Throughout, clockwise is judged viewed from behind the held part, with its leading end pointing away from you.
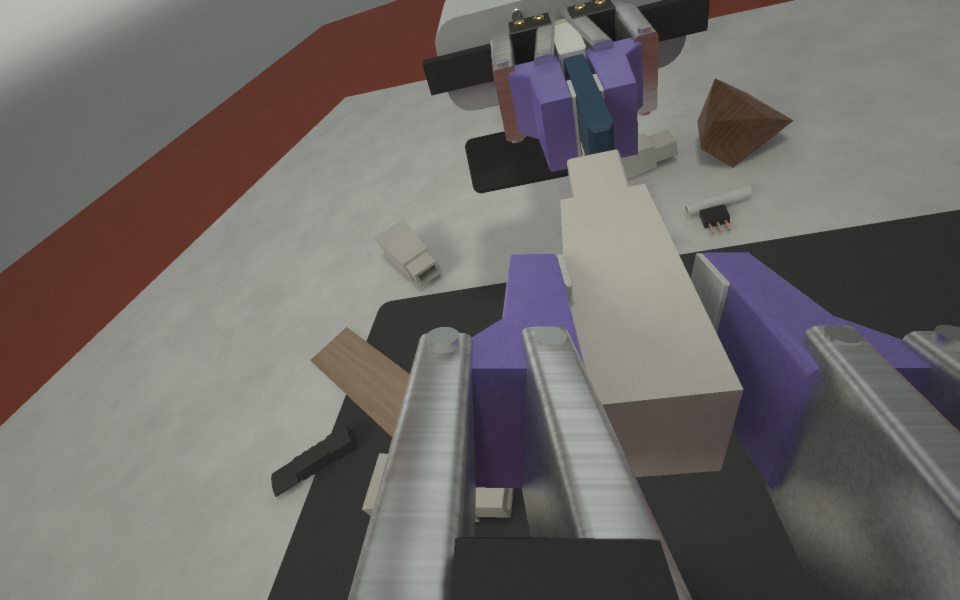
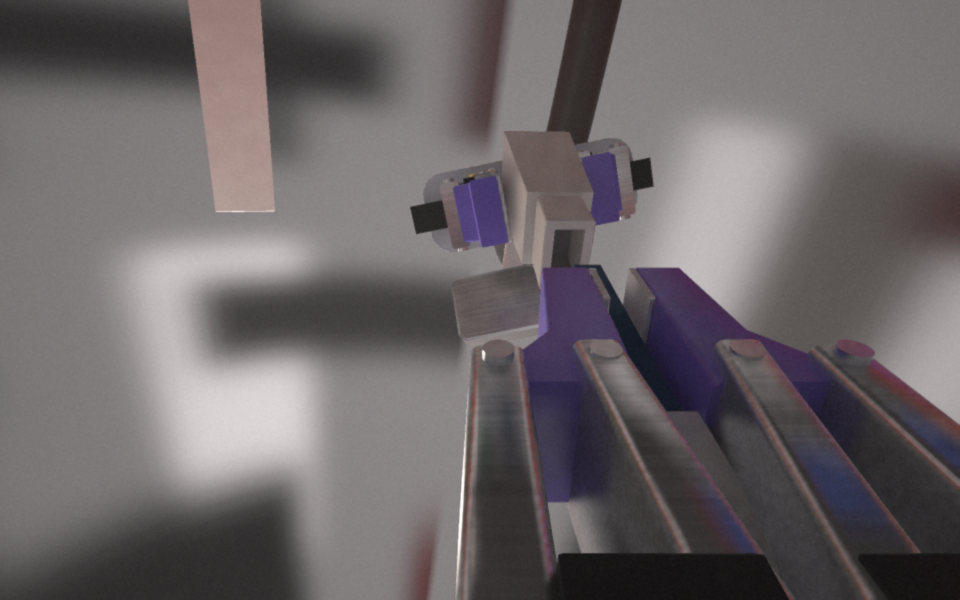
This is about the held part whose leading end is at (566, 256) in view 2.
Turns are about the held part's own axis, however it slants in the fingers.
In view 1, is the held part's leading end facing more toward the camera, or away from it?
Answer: away
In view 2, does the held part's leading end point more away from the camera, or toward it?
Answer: toward
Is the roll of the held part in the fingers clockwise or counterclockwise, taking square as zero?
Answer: counterclockwise
